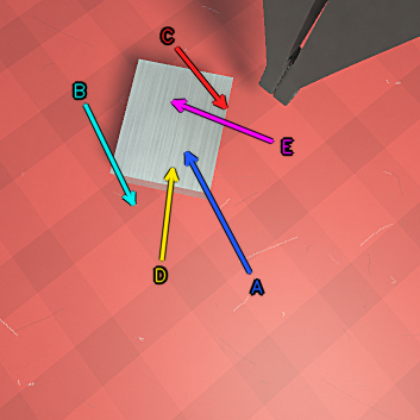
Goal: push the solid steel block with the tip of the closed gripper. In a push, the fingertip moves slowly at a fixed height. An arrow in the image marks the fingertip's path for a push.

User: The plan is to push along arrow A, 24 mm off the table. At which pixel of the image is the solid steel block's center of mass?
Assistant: (174, 133)

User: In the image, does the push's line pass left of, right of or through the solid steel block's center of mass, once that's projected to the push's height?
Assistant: Through it

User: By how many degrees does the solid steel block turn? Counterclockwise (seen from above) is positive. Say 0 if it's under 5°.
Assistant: 0
